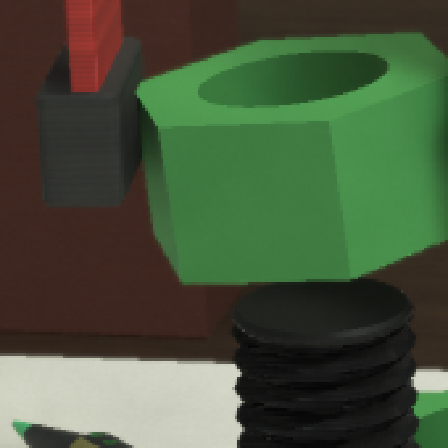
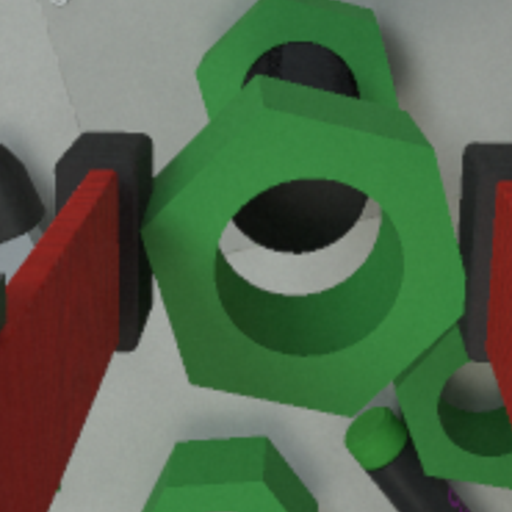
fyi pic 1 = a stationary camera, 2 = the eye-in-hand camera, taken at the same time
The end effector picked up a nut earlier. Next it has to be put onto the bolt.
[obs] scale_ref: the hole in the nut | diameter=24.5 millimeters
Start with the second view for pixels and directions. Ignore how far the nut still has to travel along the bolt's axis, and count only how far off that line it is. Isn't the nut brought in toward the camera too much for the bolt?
No

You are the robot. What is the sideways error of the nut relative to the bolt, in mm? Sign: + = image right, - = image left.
+0.8 mm

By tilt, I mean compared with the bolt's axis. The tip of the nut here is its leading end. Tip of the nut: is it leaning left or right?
Left.
